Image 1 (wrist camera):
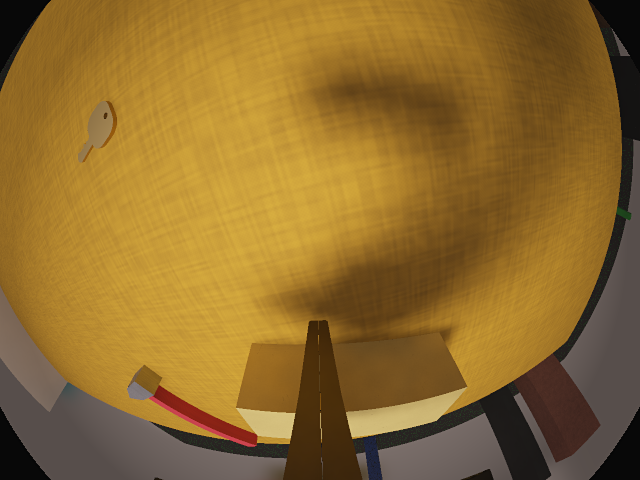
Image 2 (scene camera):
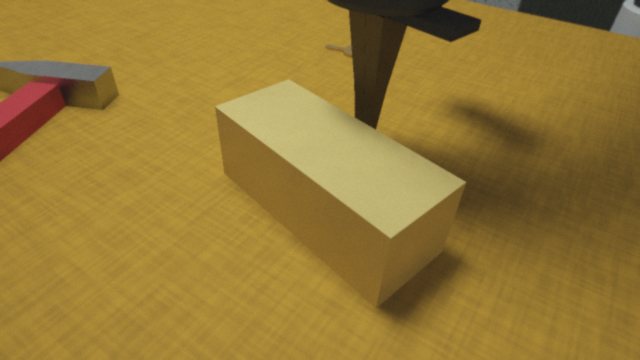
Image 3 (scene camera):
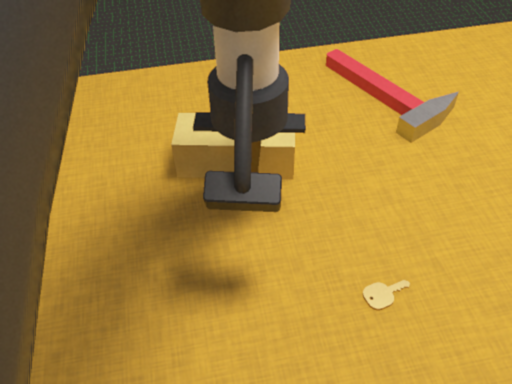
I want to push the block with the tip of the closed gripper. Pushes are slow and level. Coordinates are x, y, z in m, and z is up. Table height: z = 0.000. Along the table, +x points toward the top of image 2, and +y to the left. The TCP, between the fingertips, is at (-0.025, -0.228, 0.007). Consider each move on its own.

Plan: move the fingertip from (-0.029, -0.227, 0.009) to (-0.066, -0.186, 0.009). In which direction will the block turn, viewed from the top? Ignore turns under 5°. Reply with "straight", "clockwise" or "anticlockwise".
anticlockwise

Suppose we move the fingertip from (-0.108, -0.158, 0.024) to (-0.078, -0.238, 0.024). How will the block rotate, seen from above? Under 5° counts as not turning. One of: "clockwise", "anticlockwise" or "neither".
anticlockwise

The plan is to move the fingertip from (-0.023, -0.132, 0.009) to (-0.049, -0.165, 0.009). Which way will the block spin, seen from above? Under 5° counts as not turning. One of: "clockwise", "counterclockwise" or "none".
none

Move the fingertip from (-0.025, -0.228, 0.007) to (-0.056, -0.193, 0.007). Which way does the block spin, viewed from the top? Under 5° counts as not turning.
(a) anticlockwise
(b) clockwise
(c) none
a

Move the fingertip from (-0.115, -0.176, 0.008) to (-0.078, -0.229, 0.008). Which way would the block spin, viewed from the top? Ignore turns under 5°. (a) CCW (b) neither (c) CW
a

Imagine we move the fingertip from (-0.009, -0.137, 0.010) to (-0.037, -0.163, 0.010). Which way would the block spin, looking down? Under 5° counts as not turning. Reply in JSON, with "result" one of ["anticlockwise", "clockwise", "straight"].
{"result": "straight"}
